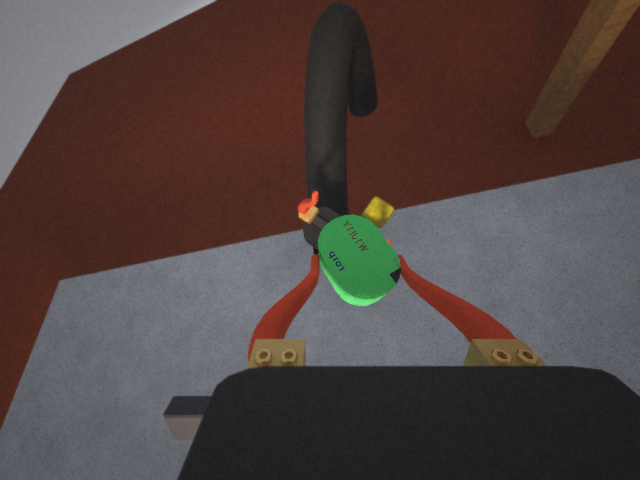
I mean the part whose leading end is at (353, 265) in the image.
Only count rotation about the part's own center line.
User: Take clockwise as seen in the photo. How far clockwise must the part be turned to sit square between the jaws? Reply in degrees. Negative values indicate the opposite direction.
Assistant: 30
